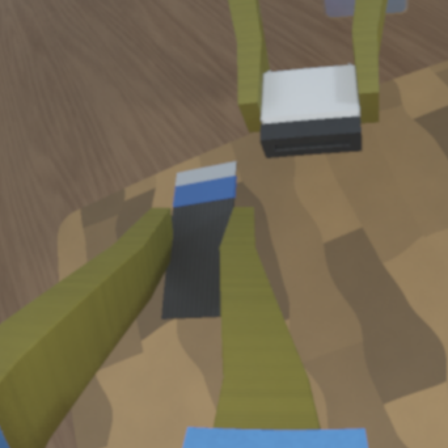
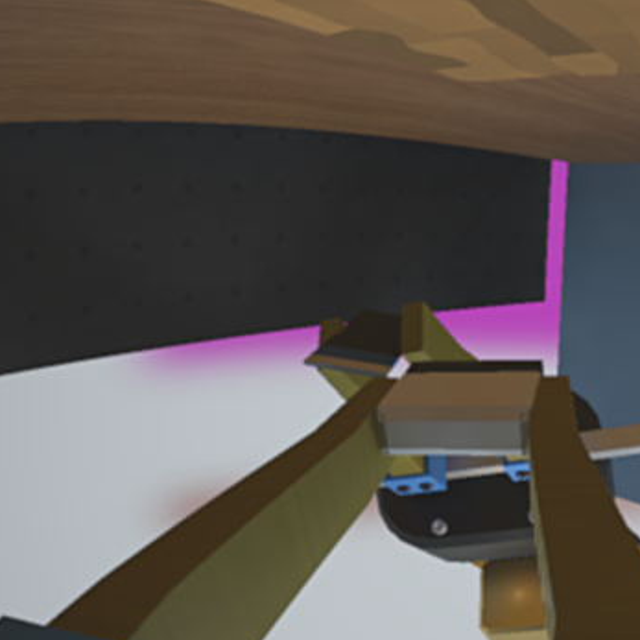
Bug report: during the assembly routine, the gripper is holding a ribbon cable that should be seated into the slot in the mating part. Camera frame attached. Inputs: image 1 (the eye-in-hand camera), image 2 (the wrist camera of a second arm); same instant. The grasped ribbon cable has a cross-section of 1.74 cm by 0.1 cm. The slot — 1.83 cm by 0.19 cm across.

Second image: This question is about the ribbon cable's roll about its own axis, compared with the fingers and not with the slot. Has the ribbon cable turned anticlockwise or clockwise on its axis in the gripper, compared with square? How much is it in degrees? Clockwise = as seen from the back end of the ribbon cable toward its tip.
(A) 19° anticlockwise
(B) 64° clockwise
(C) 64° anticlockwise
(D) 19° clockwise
A
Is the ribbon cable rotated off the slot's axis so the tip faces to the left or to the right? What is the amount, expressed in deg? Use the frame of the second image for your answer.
Right, 1°
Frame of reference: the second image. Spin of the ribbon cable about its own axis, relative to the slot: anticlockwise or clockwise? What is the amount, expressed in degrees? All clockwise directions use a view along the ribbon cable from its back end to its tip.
Anticlockwise, 11°
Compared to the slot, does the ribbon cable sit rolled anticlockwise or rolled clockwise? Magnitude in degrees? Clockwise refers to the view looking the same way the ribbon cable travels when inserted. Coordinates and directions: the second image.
Anticlockwise, 11°
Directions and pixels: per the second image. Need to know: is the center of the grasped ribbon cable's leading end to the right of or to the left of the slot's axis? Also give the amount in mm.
Left, 27.4 mm
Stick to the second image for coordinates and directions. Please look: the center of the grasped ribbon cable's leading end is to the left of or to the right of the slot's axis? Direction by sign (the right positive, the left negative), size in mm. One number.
-27.4
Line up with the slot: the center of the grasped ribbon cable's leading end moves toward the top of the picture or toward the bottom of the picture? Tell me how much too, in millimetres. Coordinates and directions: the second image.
Down, 1.7 mm
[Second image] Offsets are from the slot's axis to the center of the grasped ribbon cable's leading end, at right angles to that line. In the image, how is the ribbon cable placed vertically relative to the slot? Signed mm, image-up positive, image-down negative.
+1.7 mm
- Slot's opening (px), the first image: (311, 145)
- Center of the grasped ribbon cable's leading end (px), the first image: (206, 168)
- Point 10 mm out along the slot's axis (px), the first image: (312, 180)
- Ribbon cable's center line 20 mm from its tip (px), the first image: (199, 240)
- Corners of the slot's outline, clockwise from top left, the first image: (274, 146), (348, 140), (349, 145), (276, 150)
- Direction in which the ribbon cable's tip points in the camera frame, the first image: [0.00, -0.91, 0.41]
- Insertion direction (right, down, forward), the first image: [0.00, -0.90, 0.43]
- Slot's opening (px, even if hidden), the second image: (477, 381)
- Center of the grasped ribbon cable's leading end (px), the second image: (343, 369)
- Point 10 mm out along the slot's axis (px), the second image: (485, 364)
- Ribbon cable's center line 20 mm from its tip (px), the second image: (373, 338)
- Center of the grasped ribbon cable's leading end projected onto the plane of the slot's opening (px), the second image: (338, 374)
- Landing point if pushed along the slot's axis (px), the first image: (207, 158)
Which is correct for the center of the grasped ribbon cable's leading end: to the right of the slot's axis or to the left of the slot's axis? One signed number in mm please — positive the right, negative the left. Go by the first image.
-26.2
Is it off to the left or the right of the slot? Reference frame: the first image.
left
